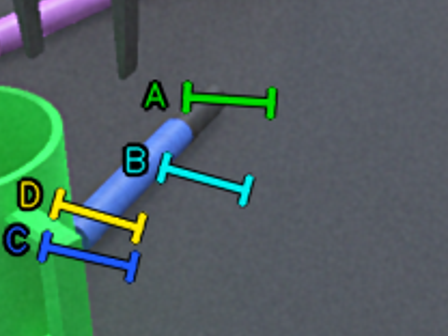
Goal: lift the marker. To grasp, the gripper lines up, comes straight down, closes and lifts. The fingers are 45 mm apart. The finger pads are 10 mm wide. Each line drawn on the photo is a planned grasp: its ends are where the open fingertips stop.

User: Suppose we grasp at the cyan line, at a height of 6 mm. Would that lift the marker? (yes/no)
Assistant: no
